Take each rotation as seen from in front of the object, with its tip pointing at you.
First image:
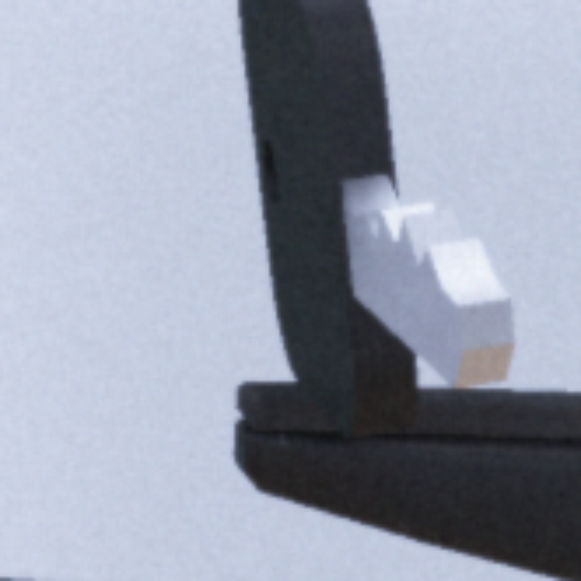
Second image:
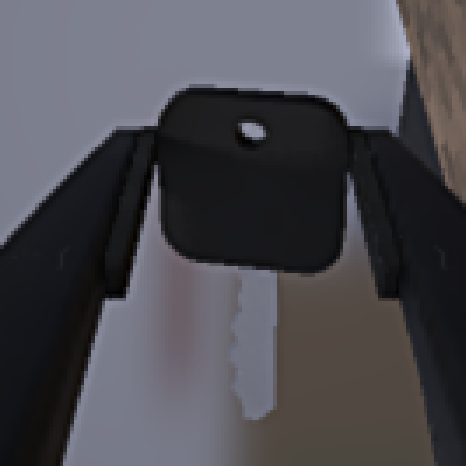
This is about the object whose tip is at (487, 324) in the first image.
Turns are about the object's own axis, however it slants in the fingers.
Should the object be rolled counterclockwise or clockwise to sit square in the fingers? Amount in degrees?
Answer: 10.8 degrees clockwise
